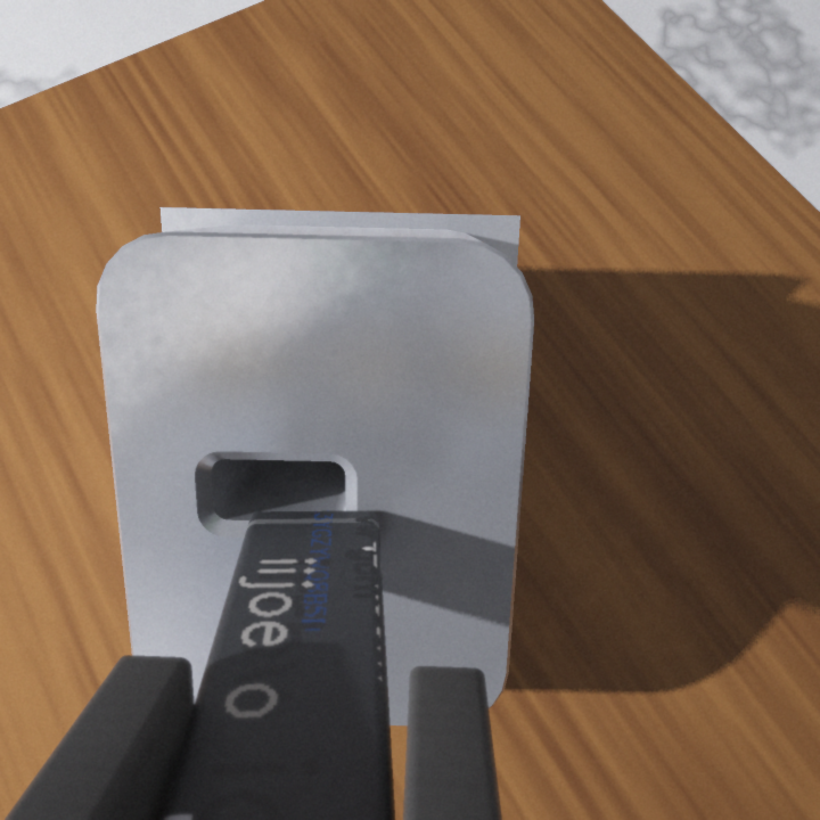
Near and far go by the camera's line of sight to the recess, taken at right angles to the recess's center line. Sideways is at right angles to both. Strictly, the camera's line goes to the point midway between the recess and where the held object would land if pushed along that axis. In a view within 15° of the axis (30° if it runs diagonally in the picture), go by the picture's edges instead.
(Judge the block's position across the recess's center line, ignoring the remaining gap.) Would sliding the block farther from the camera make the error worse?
Yes

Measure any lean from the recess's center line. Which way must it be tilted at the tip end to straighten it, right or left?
right

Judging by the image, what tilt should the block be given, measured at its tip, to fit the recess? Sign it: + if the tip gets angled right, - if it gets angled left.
5°

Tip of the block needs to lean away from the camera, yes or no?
Yes

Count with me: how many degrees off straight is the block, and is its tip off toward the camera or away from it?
2 degrees, toward the camera.

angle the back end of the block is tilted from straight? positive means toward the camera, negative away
-2°

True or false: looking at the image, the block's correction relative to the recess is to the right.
False
